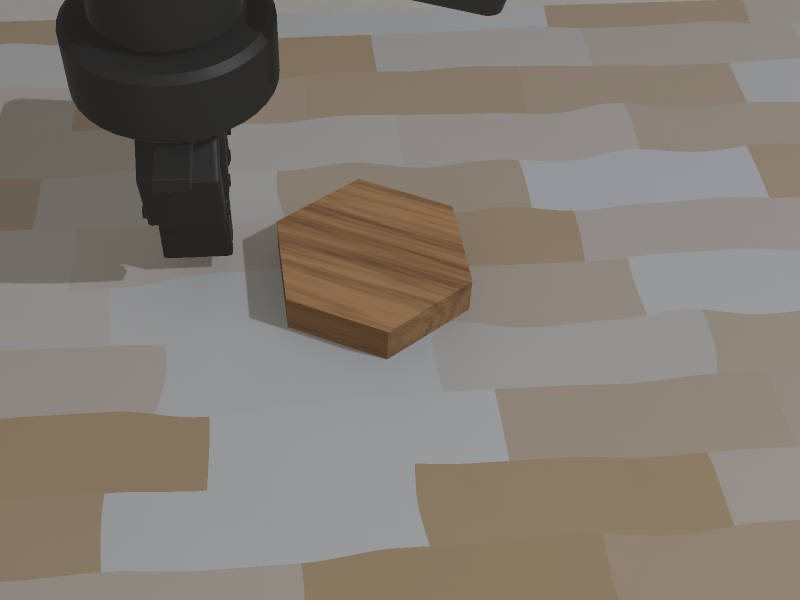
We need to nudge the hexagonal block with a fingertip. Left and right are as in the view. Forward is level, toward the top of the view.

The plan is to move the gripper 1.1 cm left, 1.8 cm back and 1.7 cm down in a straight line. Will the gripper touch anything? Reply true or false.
true
